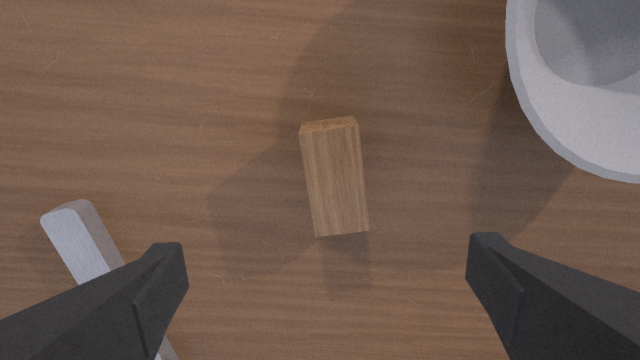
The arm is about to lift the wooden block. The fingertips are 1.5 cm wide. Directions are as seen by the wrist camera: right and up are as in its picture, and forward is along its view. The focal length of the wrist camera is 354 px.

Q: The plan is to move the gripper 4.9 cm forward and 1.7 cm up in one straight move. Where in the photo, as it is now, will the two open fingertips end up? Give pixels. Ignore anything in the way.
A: (226, 201) and (421, 195)

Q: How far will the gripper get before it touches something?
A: All the way

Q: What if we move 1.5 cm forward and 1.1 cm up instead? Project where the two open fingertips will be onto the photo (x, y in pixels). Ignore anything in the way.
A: (202, 224) and (449, 216)

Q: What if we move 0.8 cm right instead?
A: (212, 265) and (493, 256)

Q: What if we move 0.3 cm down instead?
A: (186, 274) and (466, 265)

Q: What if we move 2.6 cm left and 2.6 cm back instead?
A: (41, 291) and (404, 279)

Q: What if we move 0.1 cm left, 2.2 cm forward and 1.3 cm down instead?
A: (203, 286) and (438, 278)

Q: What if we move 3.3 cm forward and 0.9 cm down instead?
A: (216, 267) and (433, 260)

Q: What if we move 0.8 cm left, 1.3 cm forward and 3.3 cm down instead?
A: (177, 348) and (428, 340)
